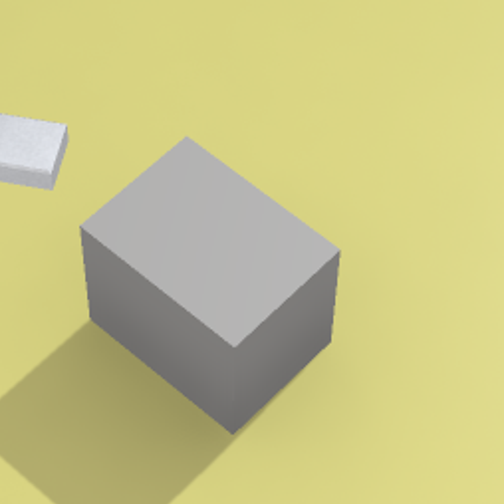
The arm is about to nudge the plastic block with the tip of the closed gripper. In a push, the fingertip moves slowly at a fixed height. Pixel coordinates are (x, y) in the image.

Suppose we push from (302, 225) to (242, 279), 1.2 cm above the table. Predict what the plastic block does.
It slides along with almost no turn.
